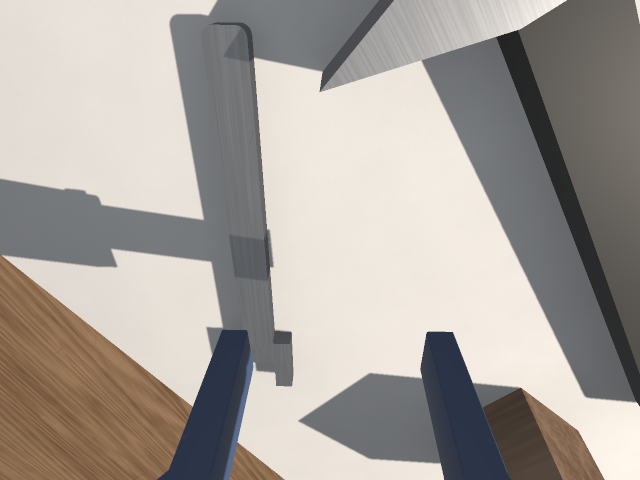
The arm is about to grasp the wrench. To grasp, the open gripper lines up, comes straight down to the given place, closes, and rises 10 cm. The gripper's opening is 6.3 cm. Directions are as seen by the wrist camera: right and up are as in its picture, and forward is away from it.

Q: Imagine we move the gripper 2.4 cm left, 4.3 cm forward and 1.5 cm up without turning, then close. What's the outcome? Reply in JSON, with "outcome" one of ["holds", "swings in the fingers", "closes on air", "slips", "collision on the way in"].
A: {"outcome": "holds"}

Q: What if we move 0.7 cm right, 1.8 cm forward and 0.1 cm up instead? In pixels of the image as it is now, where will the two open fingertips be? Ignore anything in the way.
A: (276, 335) and (429, 336)

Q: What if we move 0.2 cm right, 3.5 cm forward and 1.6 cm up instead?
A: (268, 293) and (408, 294)

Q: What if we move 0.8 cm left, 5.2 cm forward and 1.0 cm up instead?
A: (252, 301) and (379, 301)
